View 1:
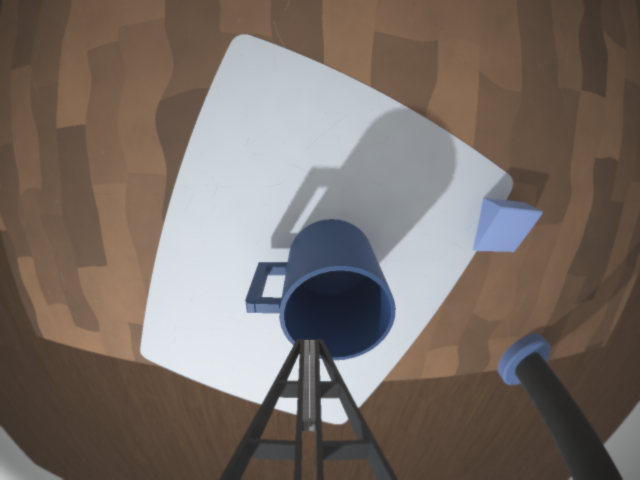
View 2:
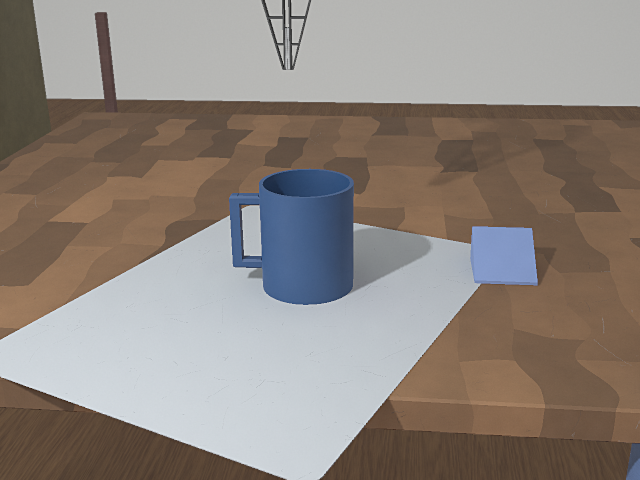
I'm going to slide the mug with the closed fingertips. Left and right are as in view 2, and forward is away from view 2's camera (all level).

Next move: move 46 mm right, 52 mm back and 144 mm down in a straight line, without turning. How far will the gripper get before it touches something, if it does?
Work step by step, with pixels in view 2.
Path of the gripper's tip: [288, 69] to [339, 233]
Height above the table: 194 mm to 50 mm
After 136 mm, a finger hits the mug at [346, 177].
Answer: About 136 mm
